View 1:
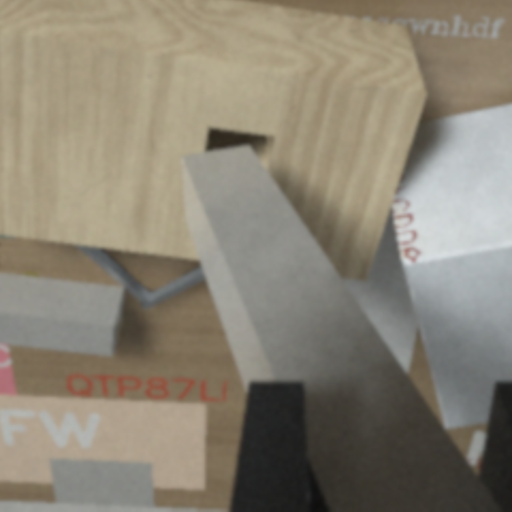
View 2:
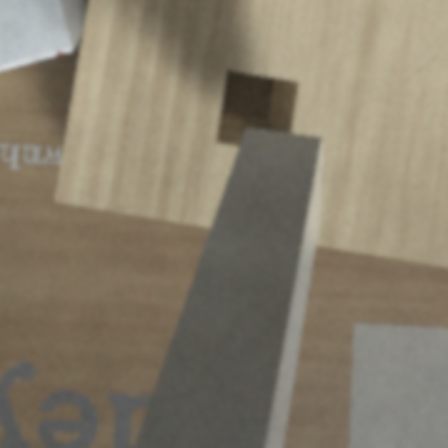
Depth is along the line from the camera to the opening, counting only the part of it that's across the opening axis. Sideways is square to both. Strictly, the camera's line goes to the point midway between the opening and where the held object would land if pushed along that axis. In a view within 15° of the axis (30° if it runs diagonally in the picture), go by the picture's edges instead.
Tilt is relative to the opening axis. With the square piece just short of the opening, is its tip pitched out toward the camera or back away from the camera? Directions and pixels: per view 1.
Back away from the camera
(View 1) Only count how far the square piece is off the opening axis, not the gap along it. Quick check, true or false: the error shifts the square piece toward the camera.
True
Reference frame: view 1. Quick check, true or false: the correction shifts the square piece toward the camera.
False
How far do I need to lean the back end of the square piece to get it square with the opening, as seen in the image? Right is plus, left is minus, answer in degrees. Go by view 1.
-15°
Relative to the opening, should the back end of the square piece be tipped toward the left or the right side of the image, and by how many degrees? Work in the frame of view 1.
Toward the left side, 15 degrees
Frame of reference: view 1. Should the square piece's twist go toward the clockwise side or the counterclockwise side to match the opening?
clockwise
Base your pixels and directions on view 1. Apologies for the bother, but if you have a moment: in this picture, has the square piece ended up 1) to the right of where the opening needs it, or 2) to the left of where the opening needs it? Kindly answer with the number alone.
2
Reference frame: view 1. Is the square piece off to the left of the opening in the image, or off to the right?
It's off to the left.
